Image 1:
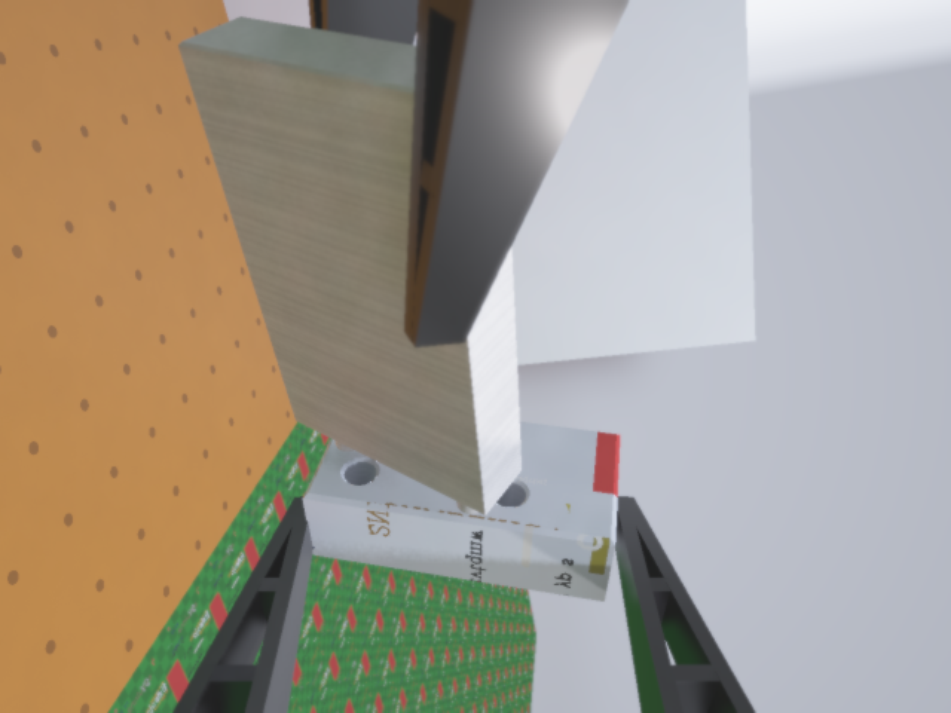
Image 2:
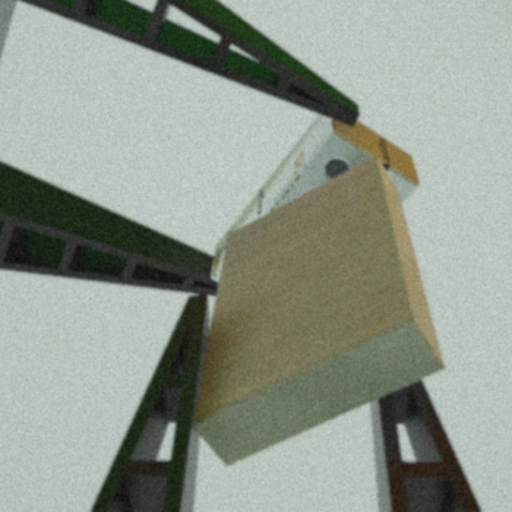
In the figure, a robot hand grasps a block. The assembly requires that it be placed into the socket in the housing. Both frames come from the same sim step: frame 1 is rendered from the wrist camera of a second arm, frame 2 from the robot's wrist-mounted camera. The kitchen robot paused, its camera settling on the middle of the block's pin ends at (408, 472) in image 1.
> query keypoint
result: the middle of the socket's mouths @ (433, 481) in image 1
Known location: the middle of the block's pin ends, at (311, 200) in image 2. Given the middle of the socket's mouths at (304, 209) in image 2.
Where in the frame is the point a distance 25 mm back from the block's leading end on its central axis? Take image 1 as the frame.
(387, 363)
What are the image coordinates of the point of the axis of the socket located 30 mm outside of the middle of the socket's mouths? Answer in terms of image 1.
(429, 344)
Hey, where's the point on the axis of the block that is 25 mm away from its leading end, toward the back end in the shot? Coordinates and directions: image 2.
(312, 250)
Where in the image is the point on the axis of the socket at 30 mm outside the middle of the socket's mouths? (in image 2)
(306, 282)
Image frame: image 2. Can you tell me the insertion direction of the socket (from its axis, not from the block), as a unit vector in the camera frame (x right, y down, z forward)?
[0.02, -0.48, 0.88]
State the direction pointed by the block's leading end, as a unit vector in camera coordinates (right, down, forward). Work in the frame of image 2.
[0.03, -0.39, 0.92]
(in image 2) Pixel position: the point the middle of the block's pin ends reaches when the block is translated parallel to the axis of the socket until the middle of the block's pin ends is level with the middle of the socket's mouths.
(311, 195)
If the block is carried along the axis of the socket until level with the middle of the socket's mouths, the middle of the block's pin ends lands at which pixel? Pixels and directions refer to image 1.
(409, 482)
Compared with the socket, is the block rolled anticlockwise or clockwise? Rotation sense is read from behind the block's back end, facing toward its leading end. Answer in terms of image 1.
clockwise
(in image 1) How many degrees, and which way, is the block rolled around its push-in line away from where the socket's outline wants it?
24° clockwise.
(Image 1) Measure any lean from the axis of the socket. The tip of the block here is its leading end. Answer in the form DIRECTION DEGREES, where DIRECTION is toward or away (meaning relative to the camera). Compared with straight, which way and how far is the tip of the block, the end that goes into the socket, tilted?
away 3
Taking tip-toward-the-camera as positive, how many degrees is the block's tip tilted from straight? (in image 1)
-3 degrees
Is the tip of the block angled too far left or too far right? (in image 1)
Too far right
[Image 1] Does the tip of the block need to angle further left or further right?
Further left
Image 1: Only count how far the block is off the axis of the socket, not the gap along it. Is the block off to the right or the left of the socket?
It's off to the left.
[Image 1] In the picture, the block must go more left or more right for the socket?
More right
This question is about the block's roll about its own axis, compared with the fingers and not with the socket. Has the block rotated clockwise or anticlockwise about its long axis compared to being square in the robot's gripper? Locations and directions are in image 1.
anticlockwise
